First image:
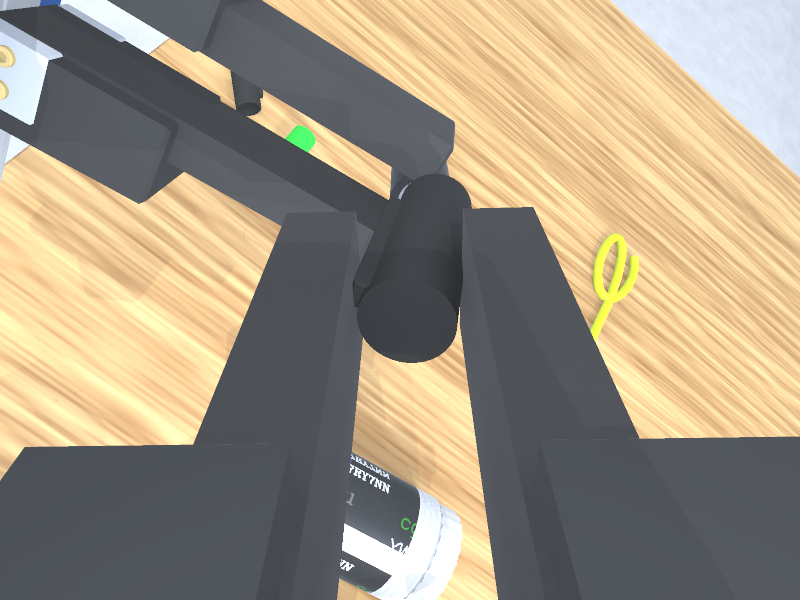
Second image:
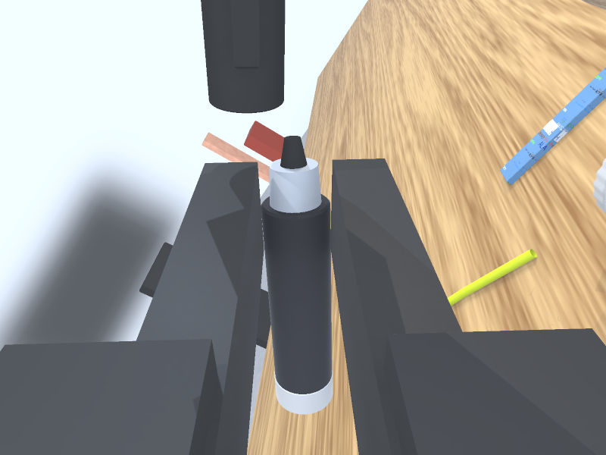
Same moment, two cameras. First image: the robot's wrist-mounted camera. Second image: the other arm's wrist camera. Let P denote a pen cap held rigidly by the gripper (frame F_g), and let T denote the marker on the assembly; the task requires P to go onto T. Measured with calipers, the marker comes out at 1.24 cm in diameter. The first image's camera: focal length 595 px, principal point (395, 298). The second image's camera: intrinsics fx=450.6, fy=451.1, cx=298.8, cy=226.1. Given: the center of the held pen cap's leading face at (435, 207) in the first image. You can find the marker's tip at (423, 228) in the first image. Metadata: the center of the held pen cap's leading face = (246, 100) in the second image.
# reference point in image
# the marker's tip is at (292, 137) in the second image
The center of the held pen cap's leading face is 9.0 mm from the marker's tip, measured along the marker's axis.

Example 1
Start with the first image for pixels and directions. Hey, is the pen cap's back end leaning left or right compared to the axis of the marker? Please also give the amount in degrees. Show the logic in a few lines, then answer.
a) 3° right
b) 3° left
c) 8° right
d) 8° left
Leading end at (435, 207)
30 mm back along its center line: (418, 274)
If it were straight, that would be at (443, 276)
The difference has a component of 24.7 px left
At about 5.75 px/mm, that's 24.7 / 5.75 = 4.3 mm
Its back end leans asin(4.3 / 30) = 8° that way, so its leading end points right
Final answer: d

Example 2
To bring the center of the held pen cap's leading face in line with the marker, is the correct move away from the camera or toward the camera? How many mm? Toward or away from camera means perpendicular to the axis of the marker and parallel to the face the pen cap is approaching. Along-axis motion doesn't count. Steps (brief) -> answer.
The first image: leading end at (435, 207), marker at (423, 228)
The second image: leading end at (246, 100), marker at (292, 137)
Let g be the gap along the axis, d the offset away from the first image's camera, and s the offset to the right in the first image
s ≈ 3.3 mm
In the first image it looks -4.3 mm out along the axis: 0.43 g + 0.9 d - 0.02 s = -4.3
In the second image it looks 8.0 mm out along the axis: 0.96 g + 0.15 d + 0.21 s = 8.0
Solving: g = 9.0 mm, d = -9.0 mm
Final answer: Away, 9.0 mm

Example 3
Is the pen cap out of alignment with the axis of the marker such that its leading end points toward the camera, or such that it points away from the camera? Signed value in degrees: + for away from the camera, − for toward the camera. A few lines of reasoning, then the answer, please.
Leading end at (435, 207)
30 mm back along its center line: (418, 274)
If it were straight, that would be at (443, 276)
The difference has a component of 3.0 px toward the camera
At about 4.99 px/mm, that's 3.0 / 4.99 = 0.6 mm
Its back end leans asin(0.6 / 30) = 1° that way, so its leading end points away from the camera
Final answer: 1

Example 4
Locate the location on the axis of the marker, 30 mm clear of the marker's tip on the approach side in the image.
(427, 294)

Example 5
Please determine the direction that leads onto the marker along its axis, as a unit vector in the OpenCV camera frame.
[0.01, -0.53, 0.85]

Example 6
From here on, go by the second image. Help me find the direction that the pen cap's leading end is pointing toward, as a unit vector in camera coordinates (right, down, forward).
[-0.03, 0.83, 0.55]

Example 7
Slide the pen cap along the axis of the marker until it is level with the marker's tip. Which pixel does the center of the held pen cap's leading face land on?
(250, 142)

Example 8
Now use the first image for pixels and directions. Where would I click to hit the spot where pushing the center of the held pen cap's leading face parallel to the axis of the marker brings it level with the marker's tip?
(434, 192)
